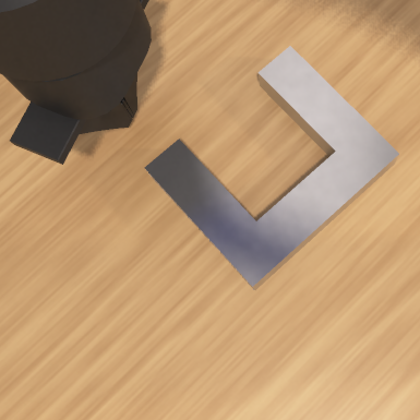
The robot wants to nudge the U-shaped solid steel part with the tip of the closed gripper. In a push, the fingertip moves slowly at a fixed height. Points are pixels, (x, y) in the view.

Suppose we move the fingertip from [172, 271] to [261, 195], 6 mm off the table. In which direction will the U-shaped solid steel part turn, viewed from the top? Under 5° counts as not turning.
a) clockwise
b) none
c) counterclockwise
b
